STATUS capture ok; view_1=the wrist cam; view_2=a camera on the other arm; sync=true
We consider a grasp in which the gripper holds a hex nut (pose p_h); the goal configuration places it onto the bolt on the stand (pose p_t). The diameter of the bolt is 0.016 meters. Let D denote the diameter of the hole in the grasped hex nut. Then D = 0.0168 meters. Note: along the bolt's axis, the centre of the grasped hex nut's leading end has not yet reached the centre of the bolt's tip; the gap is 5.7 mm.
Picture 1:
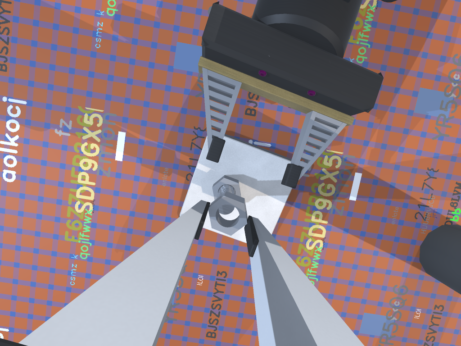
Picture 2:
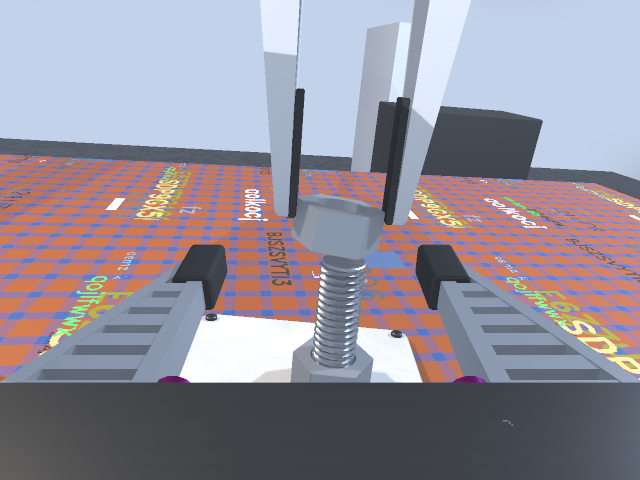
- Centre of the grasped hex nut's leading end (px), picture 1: (229, 209)
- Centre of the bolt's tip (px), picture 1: (225, 205)
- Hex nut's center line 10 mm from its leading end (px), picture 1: (228, 214)
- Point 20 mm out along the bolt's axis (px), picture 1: (223, 215)
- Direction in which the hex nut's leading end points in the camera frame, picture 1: [0.10, -0.16, 0.98]
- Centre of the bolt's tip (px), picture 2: (343, 260)
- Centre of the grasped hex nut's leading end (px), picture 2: (334, 243)
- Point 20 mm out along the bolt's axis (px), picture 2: (350, 203)
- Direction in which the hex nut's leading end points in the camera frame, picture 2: [-0.17, 0.94, 0.29]
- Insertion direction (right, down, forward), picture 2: [-0.09, 0.95, 0.29]
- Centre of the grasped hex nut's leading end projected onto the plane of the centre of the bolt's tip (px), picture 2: (332, 259)
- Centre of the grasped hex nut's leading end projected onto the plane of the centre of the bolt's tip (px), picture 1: (229, 207)

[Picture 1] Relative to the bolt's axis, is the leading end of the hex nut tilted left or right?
Right

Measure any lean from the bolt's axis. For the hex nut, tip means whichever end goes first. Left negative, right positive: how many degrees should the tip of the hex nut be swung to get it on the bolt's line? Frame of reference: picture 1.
-4.6°

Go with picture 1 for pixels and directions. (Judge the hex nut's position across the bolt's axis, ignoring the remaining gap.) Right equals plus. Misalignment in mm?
3.7 mm

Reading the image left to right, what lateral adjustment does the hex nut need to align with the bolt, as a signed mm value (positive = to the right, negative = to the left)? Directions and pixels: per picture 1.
-3.7 mm
